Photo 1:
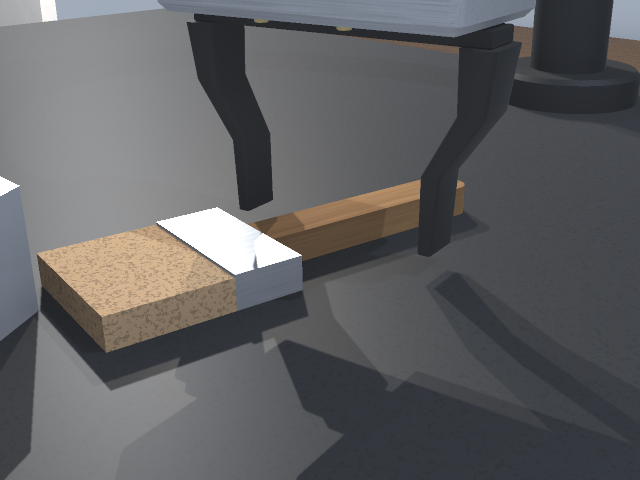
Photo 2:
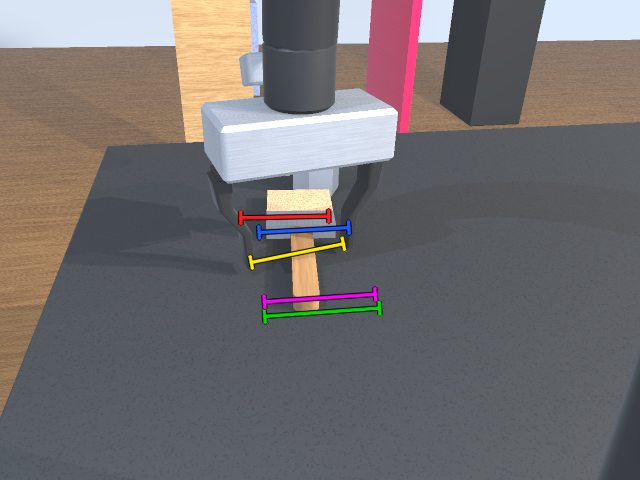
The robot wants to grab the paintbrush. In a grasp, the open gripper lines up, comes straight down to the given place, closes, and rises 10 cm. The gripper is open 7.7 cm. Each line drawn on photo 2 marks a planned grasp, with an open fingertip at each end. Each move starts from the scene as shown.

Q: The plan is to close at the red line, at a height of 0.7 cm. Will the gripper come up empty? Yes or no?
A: Yes

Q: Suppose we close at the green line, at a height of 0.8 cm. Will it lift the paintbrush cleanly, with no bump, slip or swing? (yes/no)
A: no
